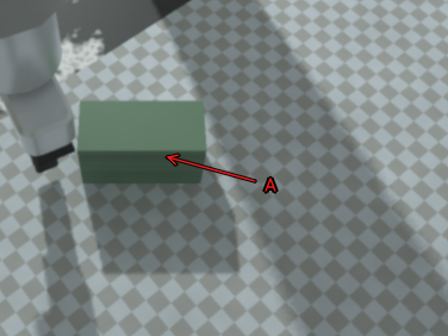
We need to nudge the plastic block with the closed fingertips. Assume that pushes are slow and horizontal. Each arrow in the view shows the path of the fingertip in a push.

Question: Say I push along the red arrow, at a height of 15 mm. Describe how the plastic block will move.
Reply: It slides along with almost no turn.
